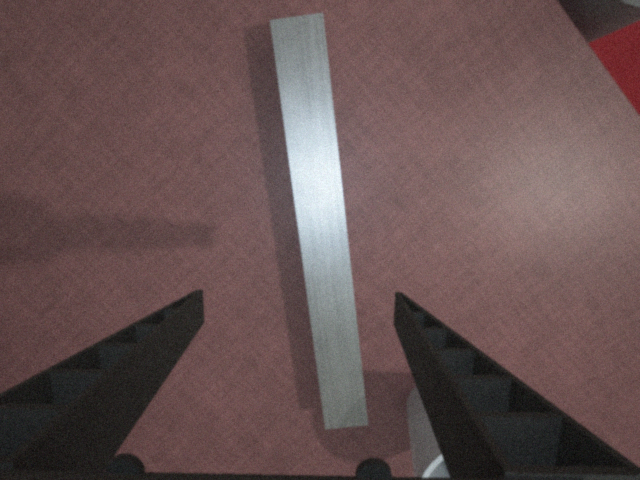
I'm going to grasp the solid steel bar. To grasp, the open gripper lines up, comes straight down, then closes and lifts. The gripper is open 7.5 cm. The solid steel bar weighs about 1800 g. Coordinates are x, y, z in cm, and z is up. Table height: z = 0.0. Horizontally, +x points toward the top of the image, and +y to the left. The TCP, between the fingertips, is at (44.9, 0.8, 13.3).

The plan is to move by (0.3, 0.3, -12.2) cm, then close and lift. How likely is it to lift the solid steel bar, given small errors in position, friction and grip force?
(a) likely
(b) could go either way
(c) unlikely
b

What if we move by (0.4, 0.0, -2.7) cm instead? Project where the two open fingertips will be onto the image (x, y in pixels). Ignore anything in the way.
(221, 275) and (384, 277)

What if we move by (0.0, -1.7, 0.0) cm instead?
(246, 306) and (437, 308)
